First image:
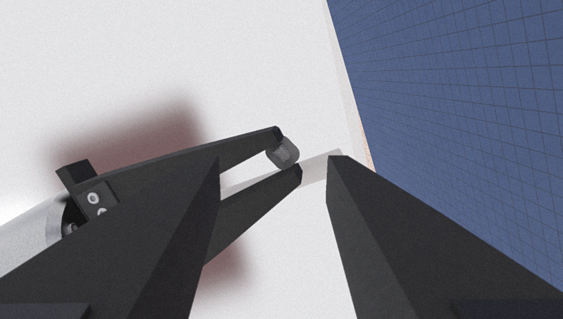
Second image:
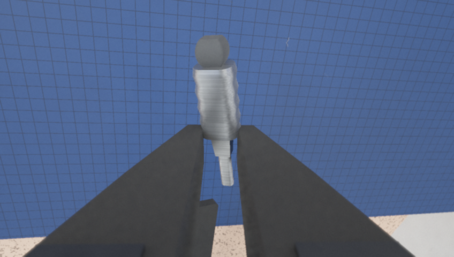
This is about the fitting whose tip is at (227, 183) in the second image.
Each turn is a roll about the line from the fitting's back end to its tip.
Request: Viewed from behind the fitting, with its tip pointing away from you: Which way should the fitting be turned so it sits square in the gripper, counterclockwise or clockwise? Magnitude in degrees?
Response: counterclockwise, 16°

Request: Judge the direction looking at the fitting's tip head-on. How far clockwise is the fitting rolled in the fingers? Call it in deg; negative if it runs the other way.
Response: -16
